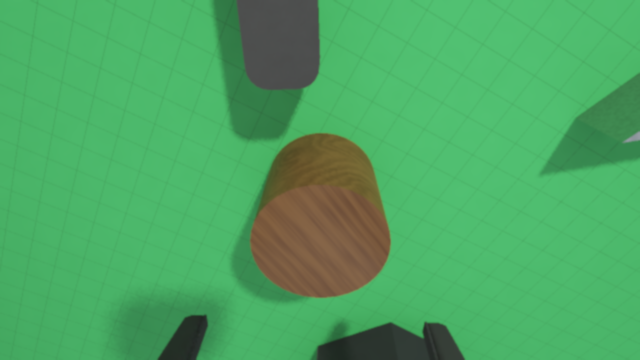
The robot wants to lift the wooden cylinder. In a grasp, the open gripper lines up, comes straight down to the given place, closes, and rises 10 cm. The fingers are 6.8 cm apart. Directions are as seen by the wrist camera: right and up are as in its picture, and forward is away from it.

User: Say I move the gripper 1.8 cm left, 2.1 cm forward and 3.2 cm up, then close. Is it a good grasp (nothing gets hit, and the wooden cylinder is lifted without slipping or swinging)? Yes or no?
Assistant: No
